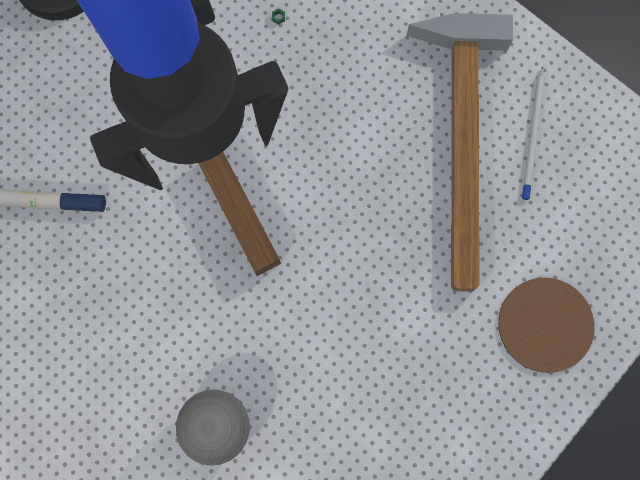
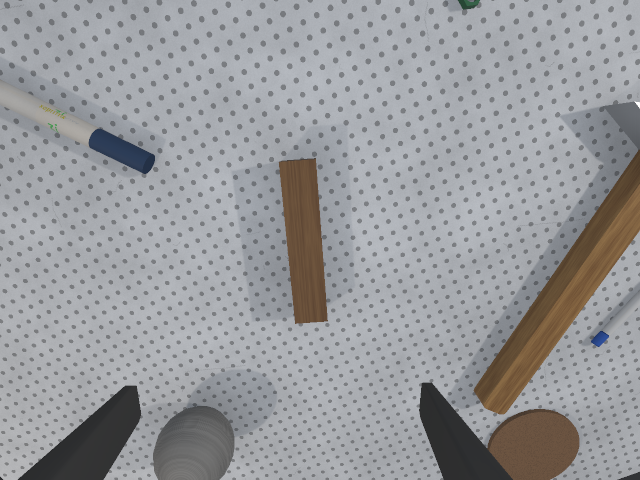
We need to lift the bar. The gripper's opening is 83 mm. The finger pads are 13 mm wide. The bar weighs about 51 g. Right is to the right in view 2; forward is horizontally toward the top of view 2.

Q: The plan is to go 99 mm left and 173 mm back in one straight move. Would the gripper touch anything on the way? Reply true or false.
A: false
